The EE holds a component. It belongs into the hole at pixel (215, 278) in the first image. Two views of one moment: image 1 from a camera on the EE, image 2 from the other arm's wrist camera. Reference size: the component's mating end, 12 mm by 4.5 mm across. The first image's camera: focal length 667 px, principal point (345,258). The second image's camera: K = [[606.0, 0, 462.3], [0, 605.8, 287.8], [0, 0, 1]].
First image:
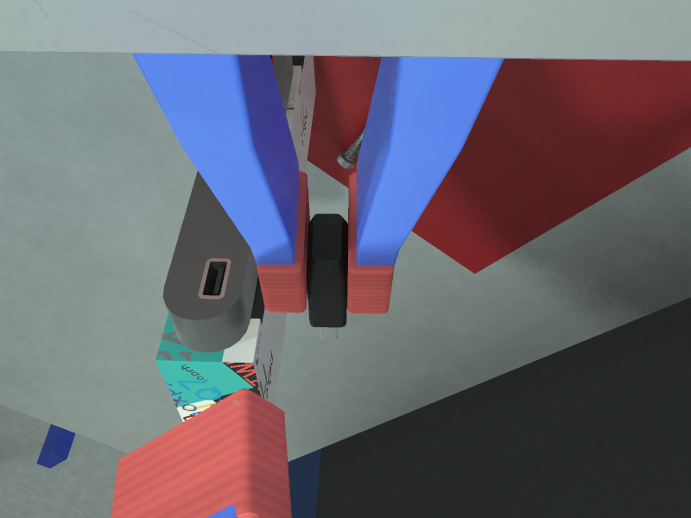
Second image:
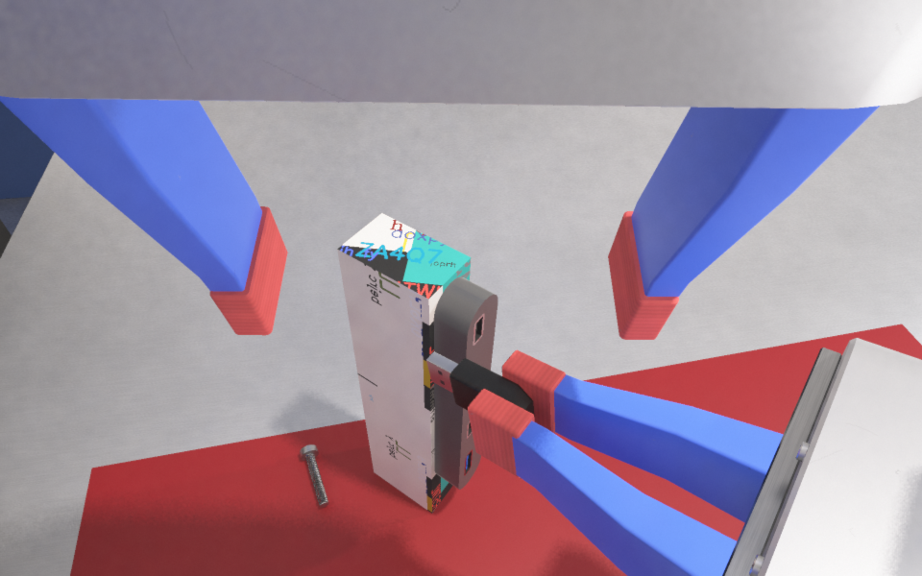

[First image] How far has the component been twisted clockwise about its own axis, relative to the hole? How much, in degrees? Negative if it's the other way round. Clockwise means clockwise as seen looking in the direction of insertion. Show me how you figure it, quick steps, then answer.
Across its tip, its midline runs from (320,318) to (337,318)
Matched to the hole, that would run from (320,318) to (337,319)
So it's rolled about 2° counterclockwise
So: -2

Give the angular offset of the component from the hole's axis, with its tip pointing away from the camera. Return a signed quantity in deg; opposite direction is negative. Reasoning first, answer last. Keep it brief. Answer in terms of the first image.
If it were straight, the component would be seen about 36° from end-on
It's seen about 27° from end-on
Its tail end leans 36 - 27 = 9° closer to the camera, so its tip points farther from the camera
So: 9

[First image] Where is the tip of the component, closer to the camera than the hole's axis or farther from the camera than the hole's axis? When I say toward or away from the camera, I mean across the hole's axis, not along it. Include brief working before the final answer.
The first image: tip at (329,318), hole at (215,278)
The second image: tip at (432,366), hole at (478,329)
Let g be the gap along the axis, d the offset away from the first image's camera, and s the offset to the right in the first image
s ≈ 28.8 mm
In the first image it looks -18.2 mm out along the axis: 0.65 g + 0.75 d - 0.09 s = -18.2
In the second image it looks -8.0 mm out along the axis: 0.95 g + 0.3 d - 0.11 s = -8.0
Solving: g = 2.0 mm, d = -22.6 mm
So: closer
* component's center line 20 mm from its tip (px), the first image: (328,281)
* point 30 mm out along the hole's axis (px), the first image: (194,202)
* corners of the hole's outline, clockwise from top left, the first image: (210,261), (227,261), (220,295), (202,295)
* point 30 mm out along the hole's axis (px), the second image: (544,365)
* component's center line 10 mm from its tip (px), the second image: (455,378)
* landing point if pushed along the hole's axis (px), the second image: (427,363)
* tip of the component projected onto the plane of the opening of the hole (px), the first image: (329,323)
